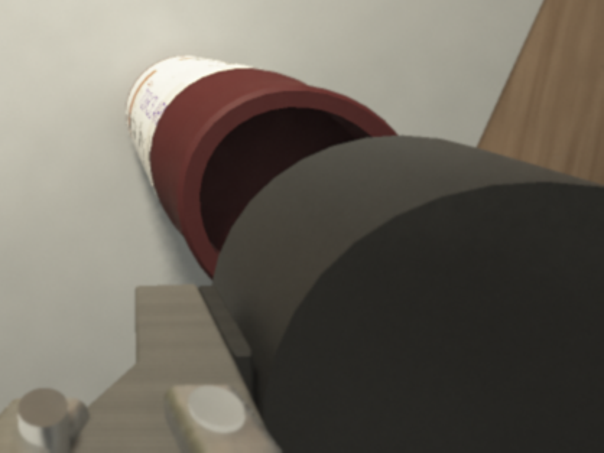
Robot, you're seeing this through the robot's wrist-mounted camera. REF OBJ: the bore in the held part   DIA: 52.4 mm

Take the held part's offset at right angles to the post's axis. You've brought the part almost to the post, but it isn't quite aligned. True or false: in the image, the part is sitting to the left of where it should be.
False

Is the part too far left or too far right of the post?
right

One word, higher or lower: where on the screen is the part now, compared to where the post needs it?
lower

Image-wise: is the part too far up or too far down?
Too far down
